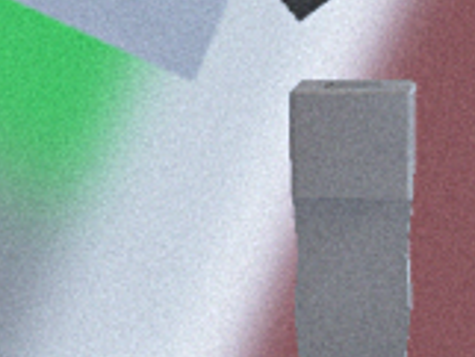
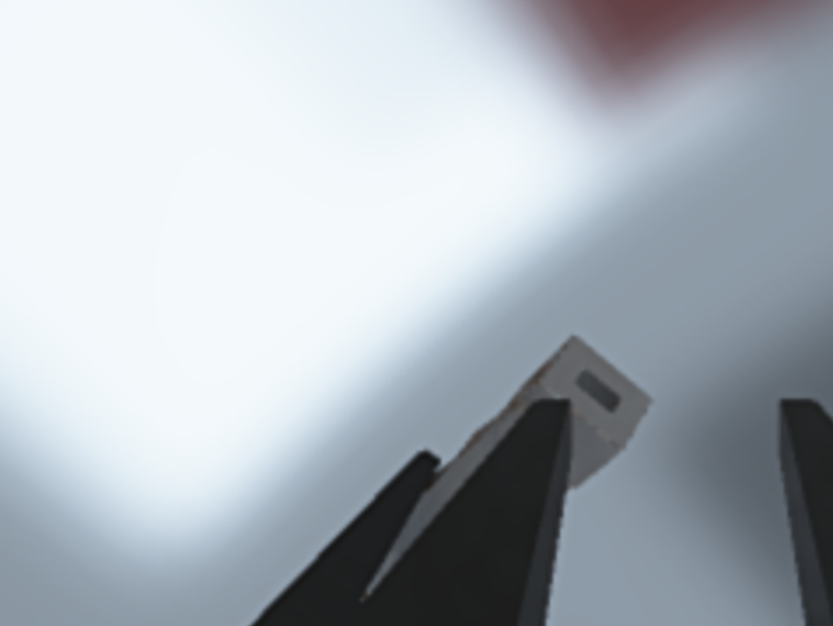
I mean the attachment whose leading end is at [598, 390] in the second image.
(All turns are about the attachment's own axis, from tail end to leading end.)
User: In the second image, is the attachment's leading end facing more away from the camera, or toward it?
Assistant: Toward
